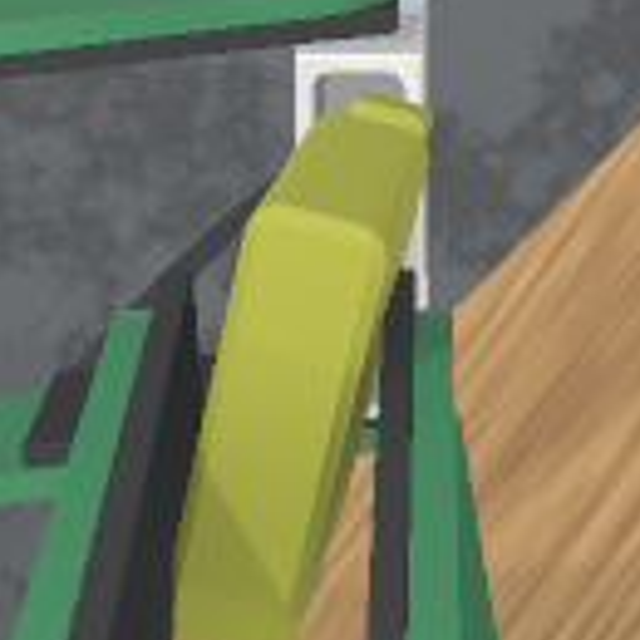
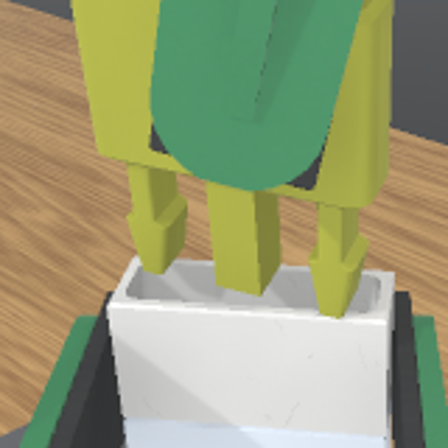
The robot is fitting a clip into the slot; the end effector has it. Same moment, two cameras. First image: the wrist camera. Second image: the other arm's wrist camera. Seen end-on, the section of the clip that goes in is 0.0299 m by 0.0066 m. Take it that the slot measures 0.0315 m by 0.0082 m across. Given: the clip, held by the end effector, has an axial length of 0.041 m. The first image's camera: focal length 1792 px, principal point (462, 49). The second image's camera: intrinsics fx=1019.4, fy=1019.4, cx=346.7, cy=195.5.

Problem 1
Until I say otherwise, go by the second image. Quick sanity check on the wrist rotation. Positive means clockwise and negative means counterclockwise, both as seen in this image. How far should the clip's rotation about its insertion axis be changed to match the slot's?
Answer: -13°

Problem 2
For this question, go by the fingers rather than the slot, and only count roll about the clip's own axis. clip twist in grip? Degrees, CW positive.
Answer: +13°

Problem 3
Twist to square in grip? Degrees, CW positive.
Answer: -13°

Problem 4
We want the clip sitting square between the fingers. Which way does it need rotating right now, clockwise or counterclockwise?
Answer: It needs rotating counterclockwise, by 13°.

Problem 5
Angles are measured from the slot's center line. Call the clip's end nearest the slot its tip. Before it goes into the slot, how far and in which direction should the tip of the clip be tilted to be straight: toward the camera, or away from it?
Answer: 7° toward the camera

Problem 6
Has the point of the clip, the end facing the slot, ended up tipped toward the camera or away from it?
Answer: Away from it
